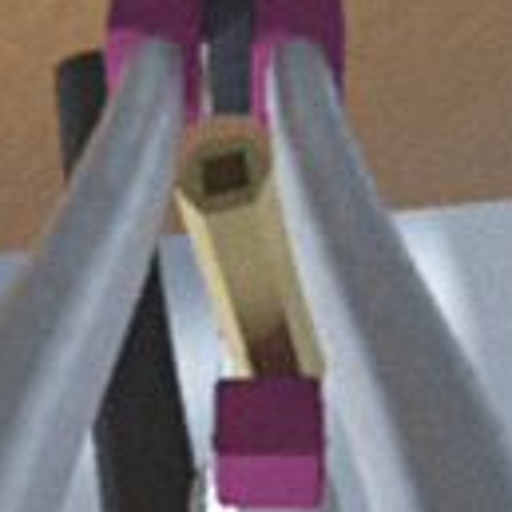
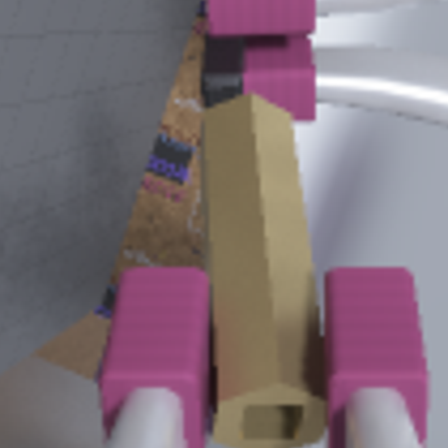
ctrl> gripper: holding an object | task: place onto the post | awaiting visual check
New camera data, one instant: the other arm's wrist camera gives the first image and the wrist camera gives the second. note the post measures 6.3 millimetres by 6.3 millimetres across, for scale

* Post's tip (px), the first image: (229, 102)
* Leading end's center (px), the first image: (224, 173)
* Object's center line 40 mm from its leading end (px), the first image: (275, 348)
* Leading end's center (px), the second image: (244, 129)
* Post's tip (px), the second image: (221, 98)
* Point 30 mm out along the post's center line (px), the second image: (213, 216)
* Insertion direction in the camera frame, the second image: [0.00, -0.47, 0.88]
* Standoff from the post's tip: 10 mm
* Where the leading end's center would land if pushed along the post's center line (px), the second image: (245, 93)
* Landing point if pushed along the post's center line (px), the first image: (223, 124)

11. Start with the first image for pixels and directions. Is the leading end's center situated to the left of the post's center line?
Yes

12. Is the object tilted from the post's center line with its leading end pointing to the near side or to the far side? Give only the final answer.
Far side

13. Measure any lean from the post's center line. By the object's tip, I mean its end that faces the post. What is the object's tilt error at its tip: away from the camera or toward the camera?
The tip is off by 5° away from the camera.

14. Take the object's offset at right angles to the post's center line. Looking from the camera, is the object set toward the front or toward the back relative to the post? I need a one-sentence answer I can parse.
It is set toward the front.

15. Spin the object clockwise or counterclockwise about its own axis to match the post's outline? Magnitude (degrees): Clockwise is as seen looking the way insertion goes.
Counterclockwise, 8°

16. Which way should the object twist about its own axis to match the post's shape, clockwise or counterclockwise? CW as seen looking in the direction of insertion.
Counterclockwise
